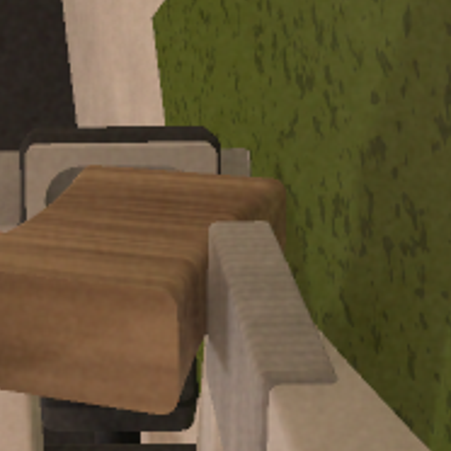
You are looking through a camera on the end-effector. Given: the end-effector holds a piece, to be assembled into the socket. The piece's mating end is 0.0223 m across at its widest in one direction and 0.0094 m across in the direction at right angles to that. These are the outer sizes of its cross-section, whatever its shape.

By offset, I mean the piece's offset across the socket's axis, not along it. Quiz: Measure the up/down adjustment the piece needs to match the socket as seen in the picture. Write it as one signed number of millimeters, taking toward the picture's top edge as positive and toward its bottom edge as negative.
-2.4 mm
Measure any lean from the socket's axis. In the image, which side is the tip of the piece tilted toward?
Right
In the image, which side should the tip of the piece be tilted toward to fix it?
Left
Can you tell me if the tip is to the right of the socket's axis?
Yes
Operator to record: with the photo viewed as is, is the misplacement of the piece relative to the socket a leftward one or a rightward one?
Rightward
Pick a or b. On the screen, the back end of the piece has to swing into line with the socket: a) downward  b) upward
b
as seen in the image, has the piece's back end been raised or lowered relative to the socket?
it's been lowered.
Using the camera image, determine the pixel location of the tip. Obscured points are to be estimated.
(193, 205)
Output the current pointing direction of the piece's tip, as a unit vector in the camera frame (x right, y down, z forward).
[0.39, -0.19, 0.90]
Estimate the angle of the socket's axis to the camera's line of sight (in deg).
8
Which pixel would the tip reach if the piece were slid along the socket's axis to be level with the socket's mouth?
(183, 185)
